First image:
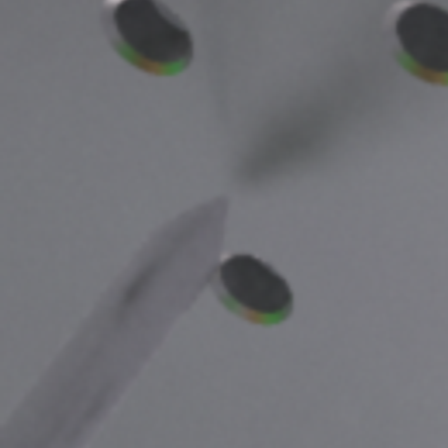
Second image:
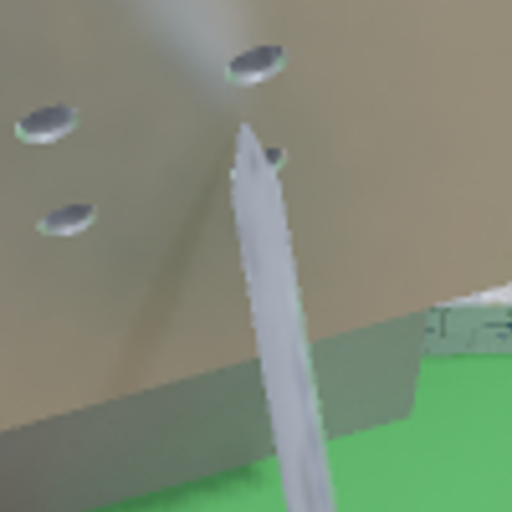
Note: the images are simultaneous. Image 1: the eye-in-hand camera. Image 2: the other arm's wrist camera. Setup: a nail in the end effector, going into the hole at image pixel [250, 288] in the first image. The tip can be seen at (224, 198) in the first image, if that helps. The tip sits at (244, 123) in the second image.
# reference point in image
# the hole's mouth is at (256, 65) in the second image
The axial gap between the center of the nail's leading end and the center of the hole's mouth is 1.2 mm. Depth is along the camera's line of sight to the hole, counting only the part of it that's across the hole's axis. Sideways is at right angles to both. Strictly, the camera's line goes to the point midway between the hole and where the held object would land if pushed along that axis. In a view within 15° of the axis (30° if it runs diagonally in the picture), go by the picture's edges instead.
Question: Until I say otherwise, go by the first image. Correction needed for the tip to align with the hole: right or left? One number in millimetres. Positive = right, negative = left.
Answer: 5.4
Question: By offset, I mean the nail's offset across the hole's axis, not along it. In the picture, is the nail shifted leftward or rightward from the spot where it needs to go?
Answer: It's shifted leftward.
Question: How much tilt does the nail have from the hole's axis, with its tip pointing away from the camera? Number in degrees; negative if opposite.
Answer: 6
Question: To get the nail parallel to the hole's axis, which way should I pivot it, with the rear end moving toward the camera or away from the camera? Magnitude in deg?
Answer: Away, 6°
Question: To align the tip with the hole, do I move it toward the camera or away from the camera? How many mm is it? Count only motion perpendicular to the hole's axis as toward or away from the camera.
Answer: Away, 6.7 mm
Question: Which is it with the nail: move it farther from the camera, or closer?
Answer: Move it farther from the camera, 6.7 mm.
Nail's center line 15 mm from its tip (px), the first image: (138, 312)
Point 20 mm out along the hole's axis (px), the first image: (102, 445)
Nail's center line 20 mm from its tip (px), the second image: (276, 308)
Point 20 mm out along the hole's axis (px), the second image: (318, 249)
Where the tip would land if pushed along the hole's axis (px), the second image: (240, 113)
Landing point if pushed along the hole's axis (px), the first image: (233, 190)
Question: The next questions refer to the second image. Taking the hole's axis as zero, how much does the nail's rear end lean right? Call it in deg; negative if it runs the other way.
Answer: -7
